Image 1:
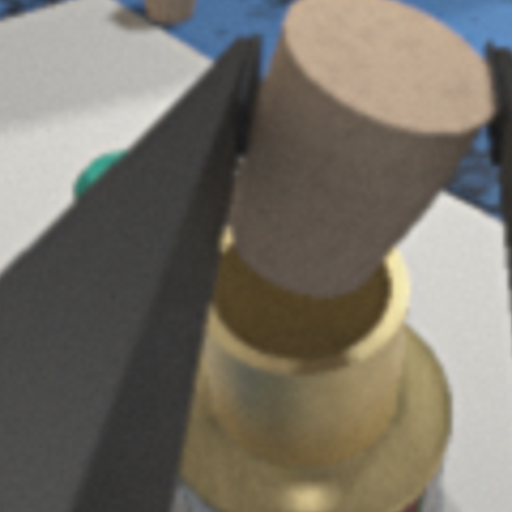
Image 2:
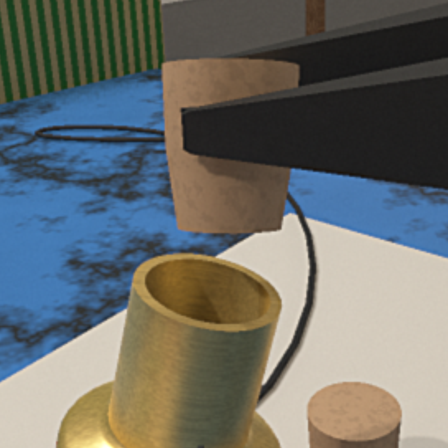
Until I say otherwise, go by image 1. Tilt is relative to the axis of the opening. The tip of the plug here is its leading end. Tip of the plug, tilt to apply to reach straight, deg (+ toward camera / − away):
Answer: -8°
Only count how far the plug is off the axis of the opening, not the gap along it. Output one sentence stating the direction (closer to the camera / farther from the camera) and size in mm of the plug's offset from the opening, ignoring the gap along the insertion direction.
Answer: The plug is 2.0 mm closer to the camera.
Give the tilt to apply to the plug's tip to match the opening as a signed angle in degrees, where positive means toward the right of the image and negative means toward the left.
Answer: +20°
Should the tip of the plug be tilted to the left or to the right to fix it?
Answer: The tip should be tilted to the right.
